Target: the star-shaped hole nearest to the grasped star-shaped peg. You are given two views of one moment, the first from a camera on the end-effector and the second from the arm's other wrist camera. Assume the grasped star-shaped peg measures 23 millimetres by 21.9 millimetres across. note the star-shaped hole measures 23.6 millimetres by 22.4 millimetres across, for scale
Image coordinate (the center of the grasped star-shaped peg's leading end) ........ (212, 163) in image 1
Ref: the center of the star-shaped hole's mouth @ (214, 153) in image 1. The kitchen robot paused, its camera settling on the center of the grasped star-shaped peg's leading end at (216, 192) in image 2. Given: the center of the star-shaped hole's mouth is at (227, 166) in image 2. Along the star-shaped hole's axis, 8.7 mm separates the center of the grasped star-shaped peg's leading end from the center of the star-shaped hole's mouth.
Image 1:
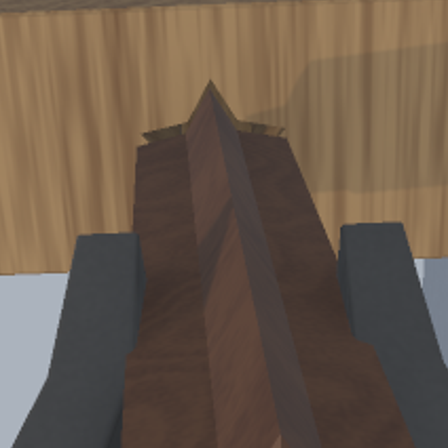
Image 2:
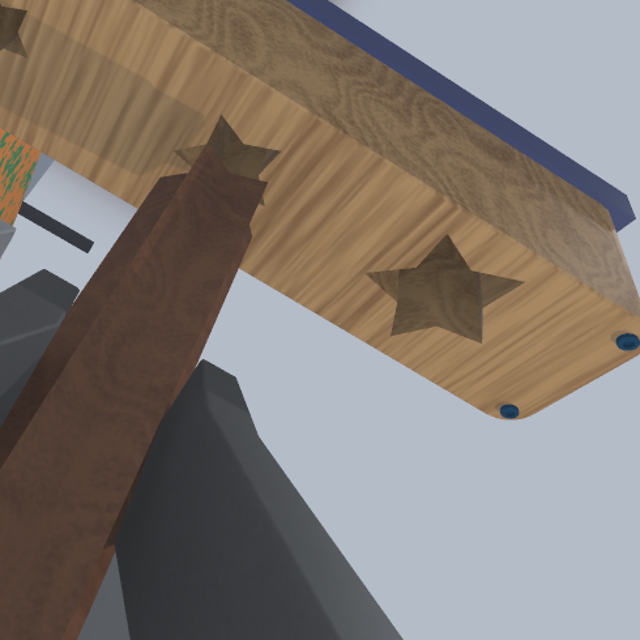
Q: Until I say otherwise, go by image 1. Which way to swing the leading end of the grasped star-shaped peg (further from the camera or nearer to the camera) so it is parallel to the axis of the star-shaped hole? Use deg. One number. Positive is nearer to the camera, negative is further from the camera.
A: 1.2
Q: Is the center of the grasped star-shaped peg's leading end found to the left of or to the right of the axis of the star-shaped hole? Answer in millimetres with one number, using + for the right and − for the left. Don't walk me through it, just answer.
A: 0
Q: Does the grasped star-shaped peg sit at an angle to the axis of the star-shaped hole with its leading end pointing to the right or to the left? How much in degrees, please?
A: left, 3.3 degrees
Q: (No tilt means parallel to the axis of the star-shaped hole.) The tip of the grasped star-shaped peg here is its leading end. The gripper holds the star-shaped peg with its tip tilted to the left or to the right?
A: The tip is tilted to the left.
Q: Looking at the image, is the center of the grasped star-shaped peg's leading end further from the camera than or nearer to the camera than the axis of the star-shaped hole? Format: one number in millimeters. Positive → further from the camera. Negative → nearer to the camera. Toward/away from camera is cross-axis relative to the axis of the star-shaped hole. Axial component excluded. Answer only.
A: -1
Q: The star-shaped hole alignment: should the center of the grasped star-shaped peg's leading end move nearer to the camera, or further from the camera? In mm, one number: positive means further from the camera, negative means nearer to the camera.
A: 1
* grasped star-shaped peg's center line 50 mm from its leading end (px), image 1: (234, 291)
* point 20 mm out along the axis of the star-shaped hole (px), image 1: (213, 195)
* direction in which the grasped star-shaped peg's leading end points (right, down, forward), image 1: [-0.07, -0.43, 0.90]
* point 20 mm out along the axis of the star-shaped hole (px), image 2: (205, 220)
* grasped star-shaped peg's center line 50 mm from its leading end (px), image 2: (120, 366)
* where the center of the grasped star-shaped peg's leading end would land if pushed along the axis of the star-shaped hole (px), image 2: (225, 170)
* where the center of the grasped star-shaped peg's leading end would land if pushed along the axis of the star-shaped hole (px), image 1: (213, 147)
